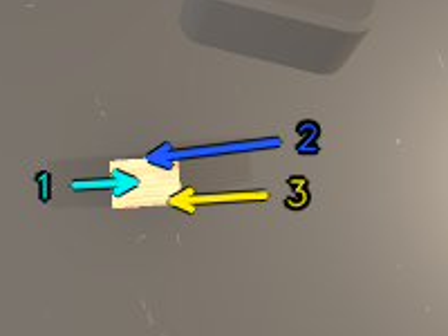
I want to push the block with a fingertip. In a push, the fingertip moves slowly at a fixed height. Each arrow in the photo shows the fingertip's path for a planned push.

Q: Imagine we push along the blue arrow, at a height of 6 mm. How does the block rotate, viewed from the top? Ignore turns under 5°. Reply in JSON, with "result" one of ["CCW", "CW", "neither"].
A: {"result": "CCW"}
